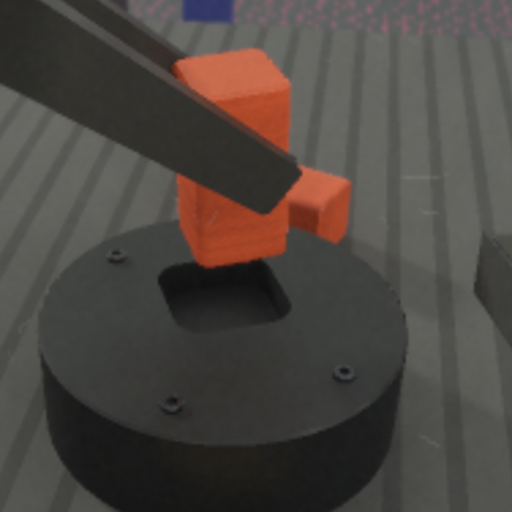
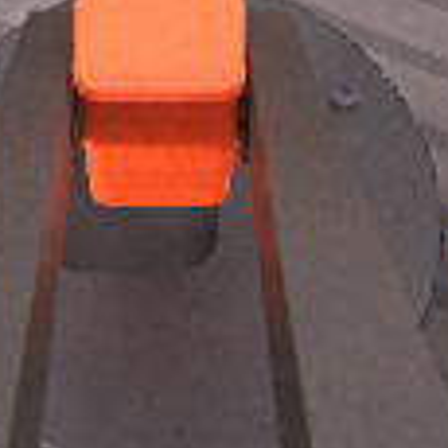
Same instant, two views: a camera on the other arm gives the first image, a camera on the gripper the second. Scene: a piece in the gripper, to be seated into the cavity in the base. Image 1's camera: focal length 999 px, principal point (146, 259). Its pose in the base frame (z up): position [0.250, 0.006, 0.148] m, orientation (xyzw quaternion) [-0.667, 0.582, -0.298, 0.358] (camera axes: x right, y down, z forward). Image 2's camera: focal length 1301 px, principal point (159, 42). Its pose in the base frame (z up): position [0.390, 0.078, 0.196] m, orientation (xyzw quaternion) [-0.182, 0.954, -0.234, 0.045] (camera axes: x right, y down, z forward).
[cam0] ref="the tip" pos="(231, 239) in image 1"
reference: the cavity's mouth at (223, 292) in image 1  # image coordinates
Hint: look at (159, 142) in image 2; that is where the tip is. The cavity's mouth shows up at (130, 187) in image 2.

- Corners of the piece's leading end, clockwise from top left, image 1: (181, 224), (257, 211), (285, 253), (203, 269)
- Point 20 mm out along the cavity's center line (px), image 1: (225, 210)
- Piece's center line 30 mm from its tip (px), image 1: (230, 101)
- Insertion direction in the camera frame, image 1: [0.02, 0.82, 0.57]
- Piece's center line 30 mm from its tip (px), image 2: (159, 43)
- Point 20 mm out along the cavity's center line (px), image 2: (126, 130)
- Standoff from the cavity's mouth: 16 mm
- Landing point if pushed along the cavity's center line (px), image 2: (159, 187)
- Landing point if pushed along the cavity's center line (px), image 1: (229, 303)

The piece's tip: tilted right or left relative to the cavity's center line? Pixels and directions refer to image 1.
Right

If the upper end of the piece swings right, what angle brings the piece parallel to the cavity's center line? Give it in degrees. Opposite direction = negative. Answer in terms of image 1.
2

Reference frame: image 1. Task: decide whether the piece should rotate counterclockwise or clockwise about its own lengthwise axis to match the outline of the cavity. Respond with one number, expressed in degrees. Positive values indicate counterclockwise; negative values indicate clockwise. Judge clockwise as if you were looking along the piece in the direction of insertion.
0

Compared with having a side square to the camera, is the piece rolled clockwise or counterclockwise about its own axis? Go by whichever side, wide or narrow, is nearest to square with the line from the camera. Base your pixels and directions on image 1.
Counterclockwise

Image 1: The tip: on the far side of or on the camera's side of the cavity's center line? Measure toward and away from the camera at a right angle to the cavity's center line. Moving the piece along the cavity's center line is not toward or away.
Camera's side

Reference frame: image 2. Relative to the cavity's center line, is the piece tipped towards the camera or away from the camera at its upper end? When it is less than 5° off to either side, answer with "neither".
neither
